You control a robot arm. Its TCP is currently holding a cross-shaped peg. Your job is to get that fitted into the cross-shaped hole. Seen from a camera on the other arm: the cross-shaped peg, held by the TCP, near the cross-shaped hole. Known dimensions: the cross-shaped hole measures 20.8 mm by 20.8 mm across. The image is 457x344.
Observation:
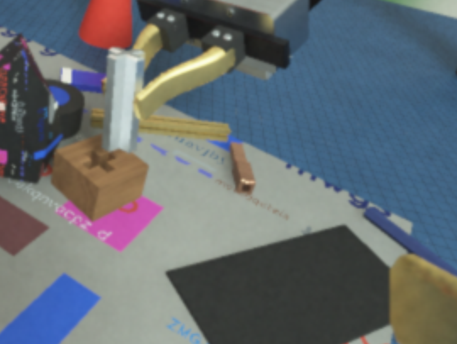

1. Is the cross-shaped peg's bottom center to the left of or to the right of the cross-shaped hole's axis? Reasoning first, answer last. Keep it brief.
Bottom at (119, 146), cross-shaped hole at (99, 159)
Gap along the axis ≈ 15.2 mm
Pushed straight in, it lands at (114, 168)
Its miss has a component of 16.6 px to the right
Scale that way ≈ 1.76 px/mm
Offset = 16.6 / 1.76 = 9.4 mm
Final answer: Right
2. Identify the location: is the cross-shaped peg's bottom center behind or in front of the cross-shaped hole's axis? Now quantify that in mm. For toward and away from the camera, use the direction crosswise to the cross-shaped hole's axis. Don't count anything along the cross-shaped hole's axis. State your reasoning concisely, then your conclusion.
Bottom at (119, 146), cross-shaped hole at (99, 159)
Gap along the axis ≈ 15.2 mm
Pushed straight in, it lands at (114, 168)
Its miss has a component of 5.5 px toward the viewer
Scale that way ≈ 1.05 px/mm
Offset = 5.5 / 1.05 = 5.2 mm
Final answer: In front, 5.2 mm
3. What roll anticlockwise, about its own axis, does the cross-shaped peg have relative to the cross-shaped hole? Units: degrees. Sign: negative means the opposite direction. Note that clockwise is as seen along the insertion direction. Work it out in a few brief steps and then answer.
Across its bottom, its midline runs from (108, 140) to (130, 152)
Matched to the cross-shaped hole, that would run from (108, 140) to (130, 152)
So it's rolled about 0°
Final answer: 0
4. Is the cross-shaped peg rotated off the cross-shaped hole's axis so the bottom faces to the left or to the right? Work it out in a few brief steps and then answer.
Bottom at (119, 146)
50 mm back along its center line: (126, 59)
If it were straight, that would be at (136, 65)
The difference has a component of 11.3 px to the left
At about 1.98 px/mm, that's 11.3 / 1.98 = 5.7 mm
Its back end leans asin(5.7 / 50) = 7° that way, so its bottom points to the right
Final answer: Right
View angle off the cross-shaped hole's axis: 54 degrees
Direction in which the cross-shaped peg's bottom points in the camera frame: [-0.10, 0.90, 0.42]
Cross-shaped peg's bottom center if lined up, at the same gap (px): (103, 137)
